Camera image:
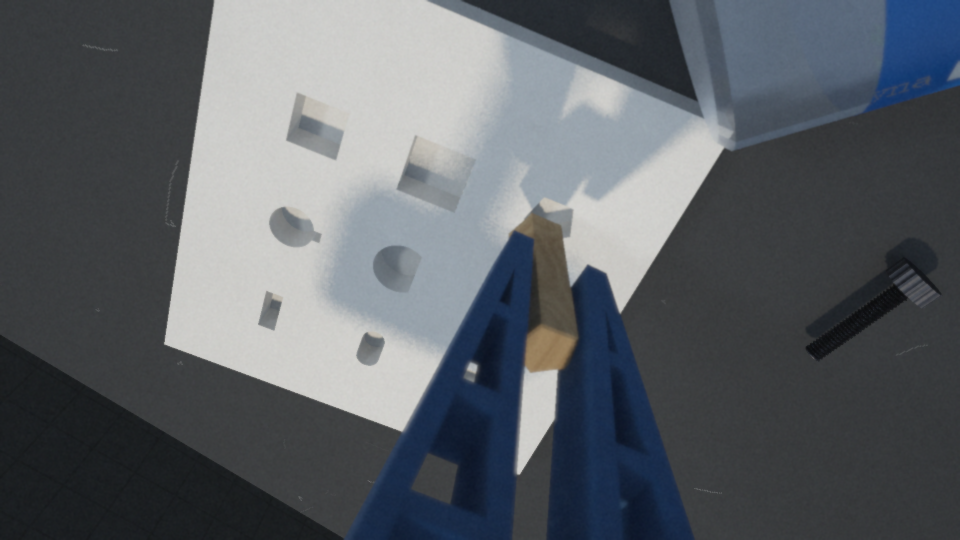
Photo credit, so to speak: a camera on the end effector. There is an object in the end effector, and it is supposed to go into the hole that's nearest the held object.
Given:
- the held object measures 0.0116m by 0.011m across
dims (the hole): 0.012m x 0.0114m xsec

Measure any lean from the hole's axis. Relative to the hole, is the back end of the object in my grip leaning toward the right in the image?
Yes
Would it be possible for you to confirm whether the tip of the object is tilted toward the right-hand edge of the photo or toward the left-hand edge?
It is tilted toward the left-hand edge.
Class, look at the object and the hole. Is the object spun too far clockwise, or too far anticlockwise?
clockwise
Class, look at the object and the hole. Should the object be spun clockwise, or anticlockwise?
anticlockwise
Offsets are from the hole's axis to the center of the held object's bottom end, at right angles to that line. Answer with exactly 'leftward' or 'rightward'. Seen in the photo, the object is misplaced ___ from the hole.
leftward
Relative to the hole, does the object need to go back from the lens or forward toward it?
Back from the lens, 2 mm.
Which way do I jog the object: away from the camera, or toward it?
away
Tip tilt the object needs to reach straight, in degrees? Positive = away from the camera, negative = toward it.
+2.9°
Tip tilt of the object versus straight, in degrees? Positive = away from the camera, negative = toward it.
-2.9°
